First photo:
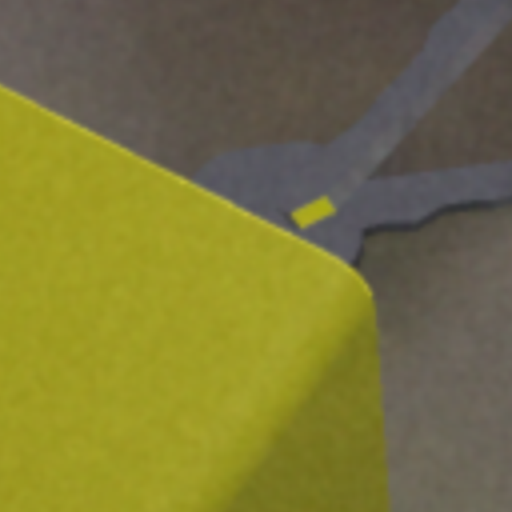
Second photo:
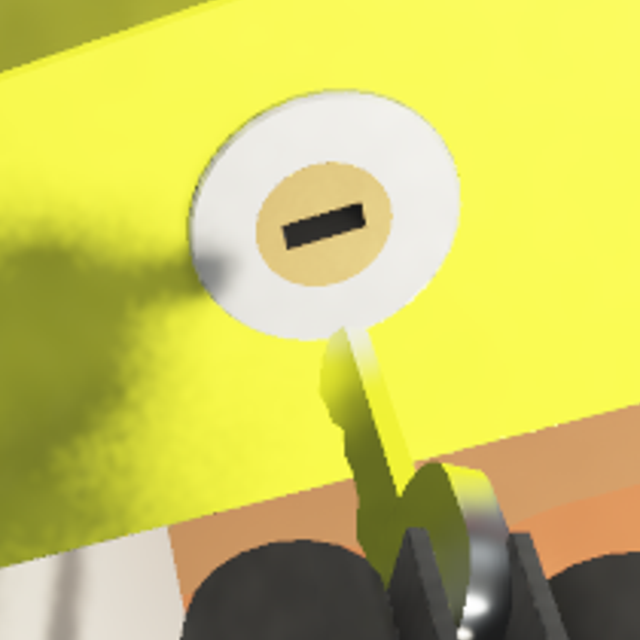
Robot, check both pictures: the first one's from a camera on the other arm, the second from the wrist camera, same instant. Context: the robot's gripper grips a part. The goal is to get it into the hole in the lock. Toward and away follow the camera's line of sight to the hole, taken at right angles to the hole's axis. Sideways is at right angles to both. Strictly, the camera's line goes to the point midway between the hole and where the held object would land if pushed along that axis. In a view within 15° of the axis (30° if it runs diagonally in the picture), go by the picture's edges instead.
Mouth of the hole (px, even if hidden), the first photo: (187, 364)
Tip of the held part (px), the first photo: (289, 219)
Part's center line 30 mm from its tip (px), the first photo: (473, 19)
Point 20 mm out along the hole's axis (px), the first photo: (302, 213)
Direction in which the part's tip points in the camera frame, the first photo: [-0.59, 0.66, -0.47]
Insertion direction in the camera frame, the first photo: [-0.49, 0.67, -0.56]
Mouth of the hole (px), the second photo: (323, 225)
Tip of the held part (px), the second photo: (337, 349)
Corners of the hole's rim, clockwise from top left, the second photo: (280, 225), (361, 201), (366, 226), (286, 250)
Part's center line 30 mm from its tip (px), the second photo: (389, 522)
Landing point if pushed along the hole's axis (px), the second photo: (317, 237)
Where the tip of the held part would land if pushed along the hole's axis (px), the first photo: (179, 363)
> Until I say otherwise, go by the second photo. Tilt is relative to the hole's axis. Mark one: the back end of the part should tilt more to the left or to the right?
left
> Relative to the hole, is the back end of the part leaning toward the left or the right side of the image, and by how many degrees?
Toward the right side, 3 degrees
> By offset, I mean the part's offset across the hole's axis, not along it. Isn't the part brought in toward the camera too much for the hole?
No
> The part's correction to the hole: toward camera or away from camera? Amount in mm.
Toward camera, 1.1 mm.
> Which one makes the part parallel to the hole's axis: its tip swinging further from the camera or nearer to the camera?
Nearer
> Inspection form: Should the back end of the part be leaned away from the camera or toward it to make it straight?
The back end should be leaned 7° away from the camera.
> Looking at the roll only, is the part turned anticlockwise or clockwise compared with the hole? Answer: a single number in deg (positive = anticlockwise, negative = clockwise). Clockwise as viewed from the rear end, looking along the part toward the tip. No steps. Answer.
58
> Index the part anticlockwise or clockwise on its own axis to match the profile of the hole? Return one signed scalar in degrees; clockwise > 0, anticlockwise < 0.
58
